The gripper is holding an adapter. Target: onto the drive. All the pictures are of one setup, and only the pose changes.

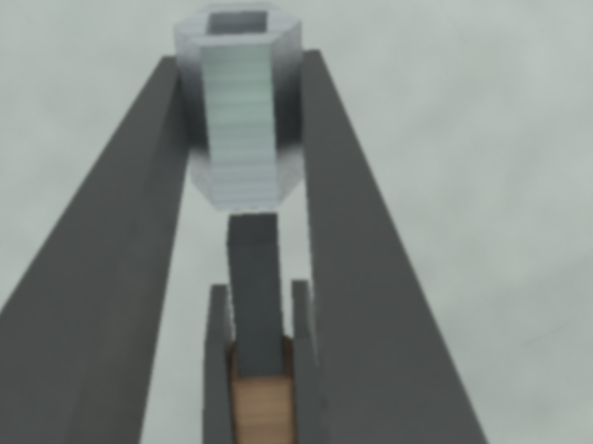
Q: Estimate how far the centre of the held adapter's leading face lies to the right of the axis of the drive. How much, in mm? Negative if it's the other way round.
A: 0.0
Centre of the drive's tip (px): (252, 228)
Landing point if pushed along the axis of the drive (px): (252, 228)
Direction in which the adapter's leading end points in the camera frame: [0.02, 0.91, 0.42]
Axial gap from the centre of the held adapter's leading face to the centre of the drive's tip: 10.9 mm

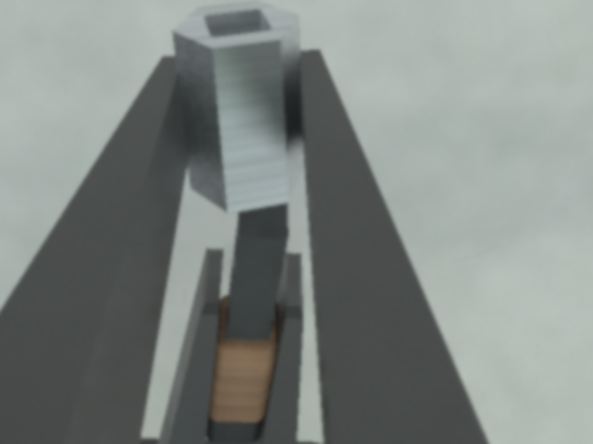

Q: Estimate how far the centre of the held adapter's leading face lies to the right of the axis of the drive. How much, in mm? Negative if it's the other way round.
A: -3.7
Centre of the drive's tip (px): (263, 218)
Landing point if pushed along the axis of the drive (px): (243, 216)
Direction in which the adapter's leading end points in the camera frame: [0.02, 0.91, 0.42]
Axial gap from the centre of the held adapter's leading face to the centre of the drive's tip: 9.9 mm

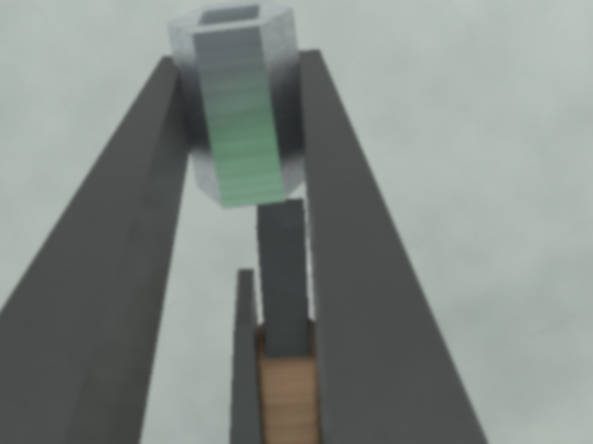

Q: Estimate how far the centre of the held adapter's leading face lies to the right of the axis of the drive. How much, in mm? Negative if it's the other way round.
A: -4.3
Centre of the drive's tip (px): (280, 213)
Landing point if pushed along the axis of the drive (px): (259, 238)
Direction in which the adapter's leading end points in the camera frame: [0.11, 0.95, 0.30]
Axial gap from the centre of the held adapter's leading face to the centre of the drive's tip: 12.8 mm

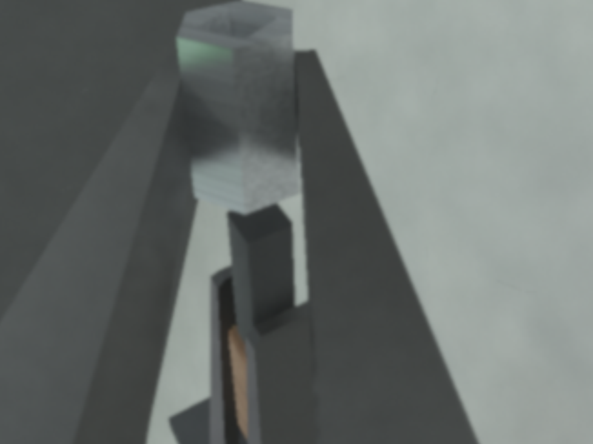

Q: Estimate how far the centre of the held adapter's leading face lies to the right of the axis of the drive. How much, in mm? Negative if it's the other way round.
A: -1.4
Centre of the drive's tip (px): (259, 218)
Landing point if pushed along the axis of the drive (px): (251, 213)
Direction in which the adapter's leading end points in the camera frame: [0.02, 0.91, 0.42]
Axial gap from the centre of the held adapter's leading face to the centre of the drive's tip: 8.0 mm

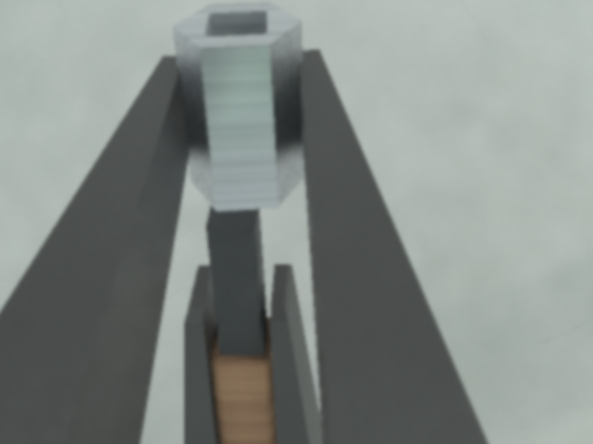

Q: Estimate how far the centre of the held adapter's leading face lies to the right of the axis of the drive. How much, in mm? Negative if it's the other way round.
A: +3.5
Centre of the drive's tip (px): (233, 212)
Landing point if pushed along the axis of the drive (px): (252, 229)
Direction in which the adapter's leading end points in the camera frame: [0.02, 0.90, 0.43]
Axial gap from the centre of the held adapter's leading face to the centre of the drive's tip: 11.3 mm

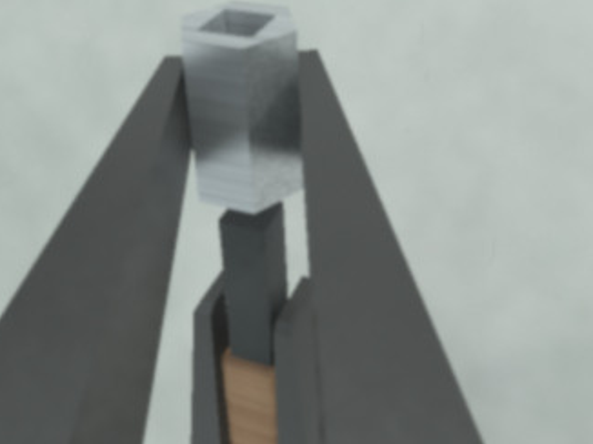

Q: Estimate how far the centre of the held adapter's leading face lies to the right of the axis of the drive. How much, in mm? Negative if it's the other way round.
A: 0.0
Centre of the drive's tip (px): (251, 211)
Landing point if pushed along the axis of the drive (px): (251, 211)
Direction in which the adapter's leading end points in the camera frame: [0.02, 0.91, 0.42]
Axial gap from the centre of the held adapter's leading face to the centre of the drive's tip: 7.1 mm

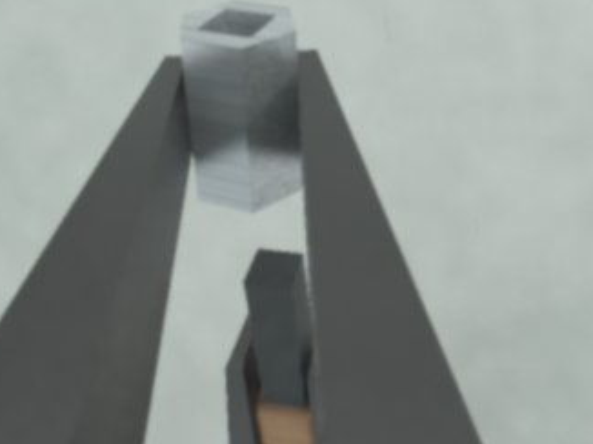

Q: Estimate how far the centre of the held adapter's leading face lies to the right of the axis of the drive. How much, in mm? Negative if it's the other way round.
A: -2.0
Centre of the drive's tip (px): (273, 268)
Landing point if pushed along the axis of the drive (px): (261, 257)
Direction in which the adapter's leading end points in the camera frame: [0.02, 0.91, 0.42]
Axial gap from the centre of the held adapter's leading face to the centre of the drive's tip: 18.7 mm

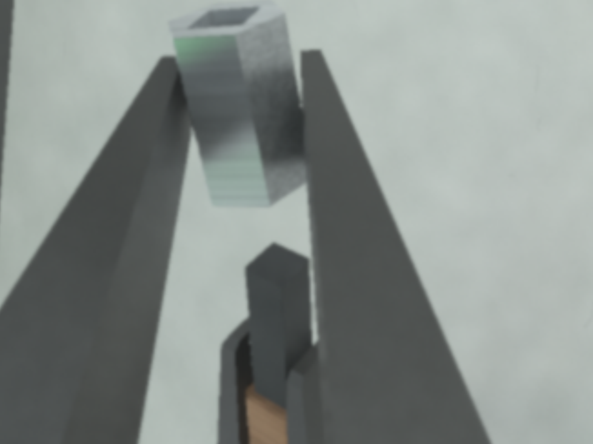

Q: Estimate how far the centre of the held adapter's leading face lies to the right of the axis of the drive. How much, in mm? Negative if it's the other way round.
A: -2.6
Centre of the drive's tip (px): (277, 263)
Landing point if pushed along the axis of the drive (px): (264, 273)
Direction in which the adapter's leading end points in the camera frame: [0.15, 0.93, 0.33]
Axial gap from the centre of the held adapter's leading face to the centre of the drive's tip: 21.4 mm
